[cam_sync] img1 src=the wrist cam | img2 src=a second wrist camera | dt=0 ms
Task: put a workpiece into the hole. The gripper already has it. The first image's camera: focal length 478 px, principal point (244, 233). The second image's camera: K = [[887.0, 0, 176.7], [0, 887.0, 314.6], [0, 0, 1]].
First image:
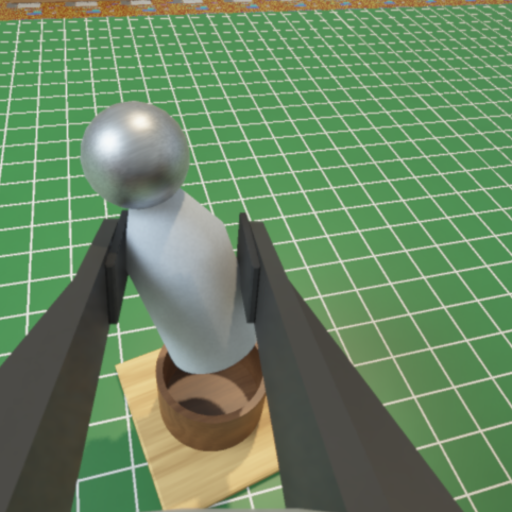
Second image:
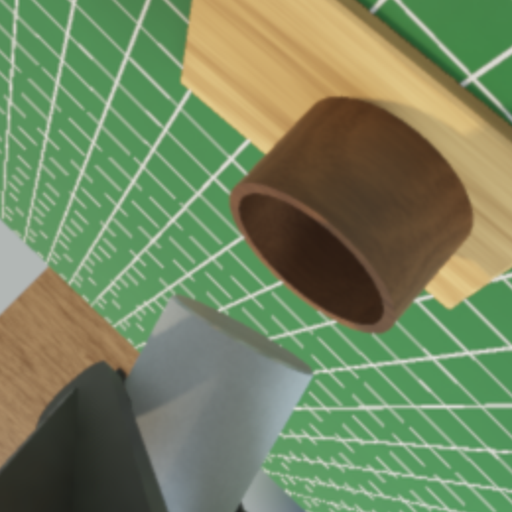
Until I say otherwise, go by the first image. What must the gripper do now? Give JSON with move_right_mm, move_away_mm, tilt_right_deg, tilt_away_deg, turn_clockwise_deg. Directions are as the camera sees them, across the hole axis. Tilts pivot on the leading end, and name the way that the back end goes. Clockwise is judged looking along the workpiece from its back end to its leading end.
{"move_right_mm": -0.3, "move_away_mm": 0.4, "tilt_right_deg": 20, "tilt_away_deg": -14, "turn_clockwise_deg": 0}
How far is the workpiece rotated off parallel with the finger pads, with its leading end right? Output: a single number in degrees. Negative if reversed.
21
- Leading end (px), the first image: (215, 337)
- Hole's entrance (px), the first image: (213, 366)
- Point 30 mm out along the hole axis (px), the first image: (215, 310)
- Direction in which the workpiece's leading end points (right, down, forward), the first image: [0.28, 0.82, 0.50]
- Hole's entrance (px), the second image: (308, 261)
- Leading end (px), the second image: (243, 331)
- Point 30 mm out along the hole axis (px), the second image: (193, 387)
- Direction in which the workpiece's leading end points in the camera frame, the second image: [0.48, -0.87, -0.12]
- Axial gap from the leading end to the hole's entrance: 17.3 mm
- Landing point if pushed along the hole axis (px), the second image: (308, 260)
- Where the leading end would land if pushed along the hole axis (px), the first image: (214, 367)
